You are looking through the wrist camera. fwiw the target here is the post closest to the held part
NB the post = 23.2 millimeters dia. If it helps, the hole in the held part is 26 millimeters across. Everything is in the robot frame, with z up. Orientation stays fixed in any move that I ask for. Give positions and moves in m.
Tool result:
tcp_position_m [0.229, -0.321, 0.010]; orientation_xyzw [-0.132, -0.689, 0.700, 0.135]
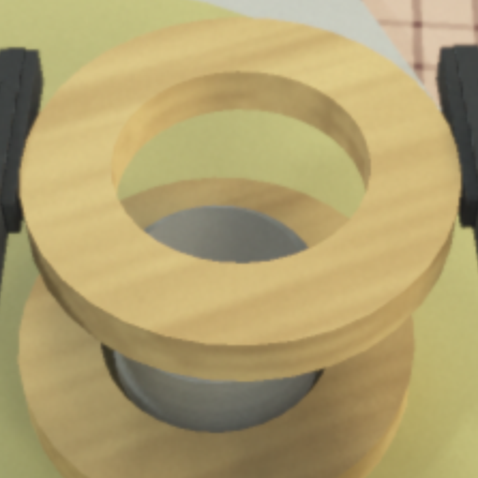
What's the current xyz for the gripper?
[0.229, -0.321, 0.010]

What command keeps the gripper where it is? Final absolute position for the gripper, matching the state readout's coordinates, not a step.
[0.229, -0.321, 0.010]

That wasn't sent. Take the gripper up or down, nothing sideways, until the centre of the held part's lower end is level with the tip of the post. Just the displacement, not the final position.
[0.000, 0.000, -0.009]
